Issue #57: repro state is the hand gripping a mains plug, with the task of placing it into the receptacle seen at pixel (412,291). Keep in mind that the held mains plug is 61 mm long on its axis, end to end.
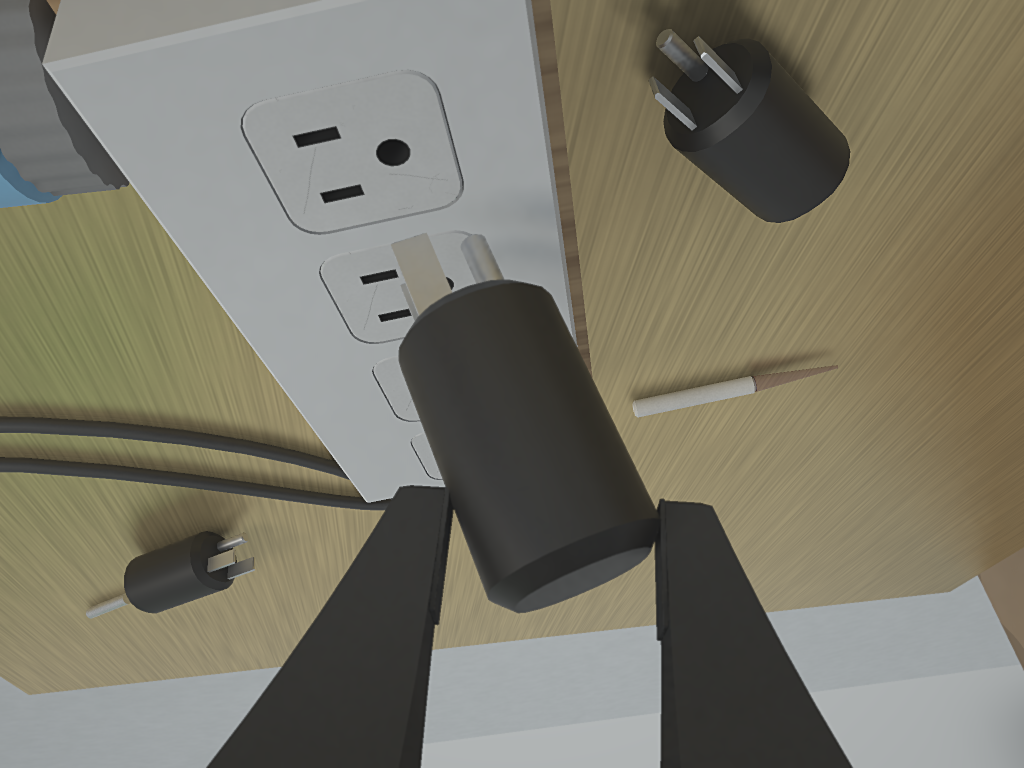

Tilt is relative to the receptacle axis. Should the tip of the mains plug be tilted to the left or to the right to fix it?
The tip should be tilted to the right.
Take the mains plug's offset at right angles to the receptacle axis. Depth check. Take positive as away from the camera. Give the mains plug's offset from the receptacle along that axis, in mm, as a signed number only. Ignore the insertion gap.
-23.4
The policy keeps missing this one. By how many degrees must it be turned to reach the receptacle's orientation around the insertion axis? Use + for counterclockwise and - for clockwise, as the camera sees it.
6°
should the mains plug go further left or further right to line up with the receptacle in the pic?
further left
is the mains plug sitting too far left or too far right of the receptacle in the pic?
too far right
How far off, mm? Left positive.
-6.2 mm
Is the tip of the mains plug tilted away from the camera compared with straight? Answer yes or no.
no
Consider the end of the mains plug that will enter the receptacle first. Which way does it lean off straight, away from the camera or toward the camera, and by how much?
Toward the camera, 8°
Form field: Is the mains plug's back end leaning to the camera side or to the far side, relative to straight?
The back end leans 8° to the far side.
